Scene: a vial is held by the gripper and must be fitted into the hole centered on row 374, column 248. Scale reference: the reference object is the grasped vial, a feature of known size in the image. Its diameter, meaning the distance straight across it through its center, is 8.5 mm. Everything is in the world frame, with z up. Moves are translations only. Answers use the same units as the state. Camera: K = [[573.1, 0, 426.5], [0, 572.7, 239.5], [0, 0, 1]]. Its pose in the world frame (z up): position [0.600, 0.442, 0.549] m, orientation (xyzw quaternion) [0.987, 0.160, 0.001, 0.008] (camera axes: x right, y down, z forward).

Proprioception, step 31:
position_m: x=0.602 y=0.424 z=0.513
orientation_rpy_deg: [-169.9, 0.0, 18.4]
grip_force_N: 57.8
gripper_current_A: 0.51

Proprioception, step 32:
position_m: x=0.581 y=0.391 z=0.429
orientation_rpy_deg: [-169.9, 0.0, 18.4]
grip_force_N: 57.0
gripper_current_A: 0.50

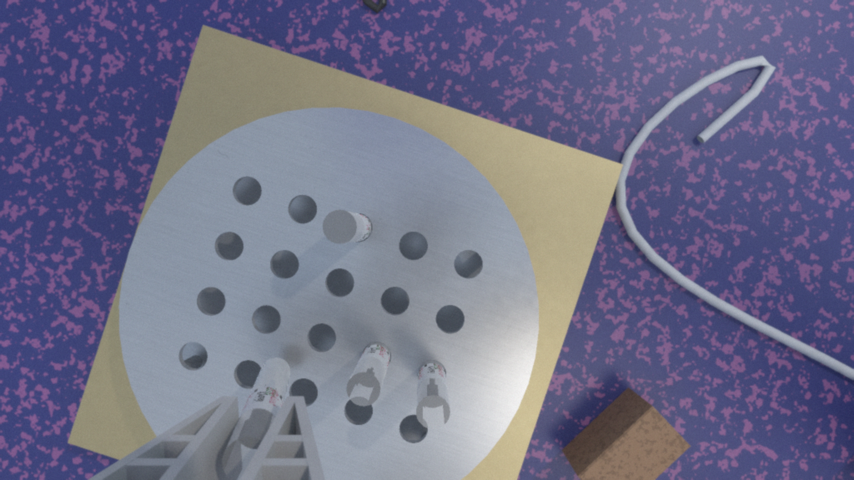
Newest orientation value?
[-169.9, 0.0, 18.4]
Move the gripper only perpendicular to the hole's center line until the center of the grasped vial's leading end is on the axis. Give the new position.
x=0.571 y=0.384 z=0.429
